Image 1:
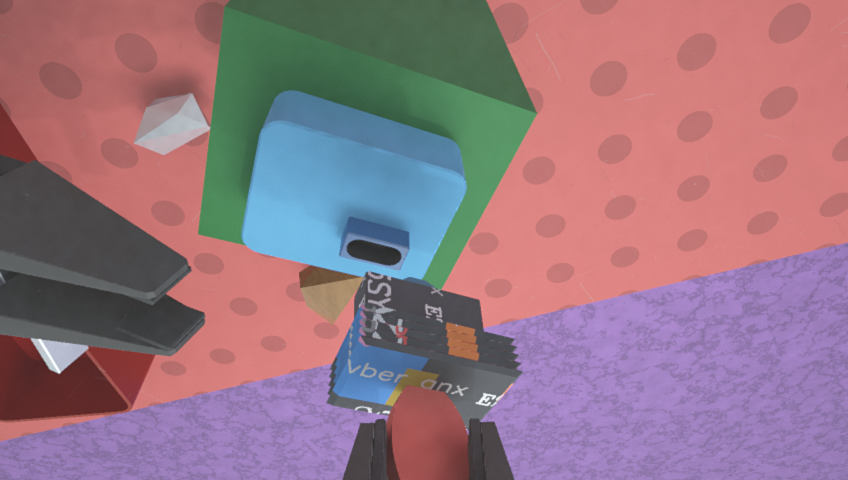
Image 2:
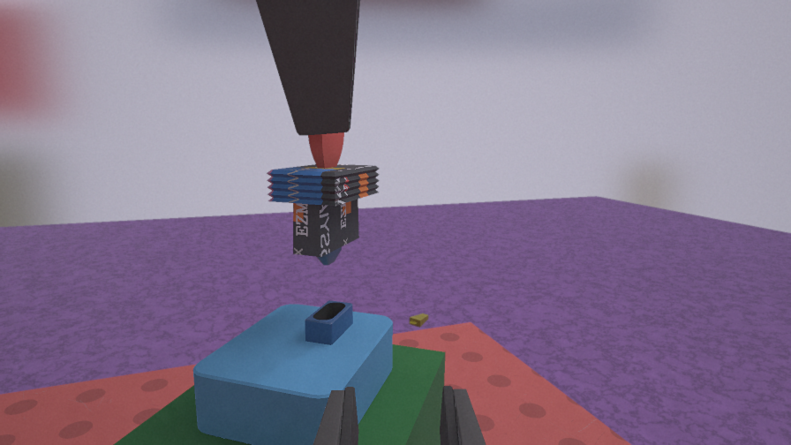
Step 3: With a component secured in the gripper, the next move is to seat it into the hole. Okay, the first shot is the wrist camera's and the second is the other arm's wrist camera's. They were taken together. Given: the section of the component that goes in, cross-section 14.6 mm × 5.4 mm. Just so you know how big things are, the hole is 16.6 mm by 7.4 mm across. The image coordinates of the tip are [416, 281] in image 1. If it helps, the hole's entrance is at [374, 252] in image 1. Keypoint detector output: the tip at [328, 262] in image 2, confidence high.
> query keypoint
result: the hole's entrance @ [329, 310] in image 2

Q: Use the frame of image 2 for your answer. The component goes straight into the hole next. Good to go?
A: No. Twist the component 2 deg counterclockwise, as seen from its rear end. Move the component 12.2 mm closer to the camera. Then slide it straight in.

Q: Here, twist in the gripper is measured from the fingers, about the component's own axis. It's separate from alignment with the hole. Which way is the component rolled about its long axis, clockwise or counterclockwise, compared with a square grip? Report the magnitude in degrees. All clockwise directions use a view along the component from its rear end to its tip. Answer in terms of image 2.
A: 23 deg clockwise
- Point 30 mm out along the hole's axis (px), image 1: [369, 332]
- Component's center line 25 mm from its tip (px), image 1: [421, 356]
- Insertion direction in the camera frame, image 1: [-0.04, -0.64, 0.77]
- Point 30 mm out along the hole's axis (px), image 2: [328, 226]
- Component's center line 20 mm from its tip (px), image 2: [327, 208]
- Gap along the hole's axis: 13.7 mm
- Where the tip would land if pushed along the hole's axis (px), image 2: [329, 298]
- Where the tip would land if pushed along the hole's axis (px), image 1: [415, 249]

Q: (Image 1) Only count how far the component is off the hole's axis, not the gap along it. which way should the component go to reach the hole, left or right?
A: left

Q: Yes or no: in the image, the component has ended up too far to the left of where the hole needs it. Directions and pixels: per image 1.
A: No
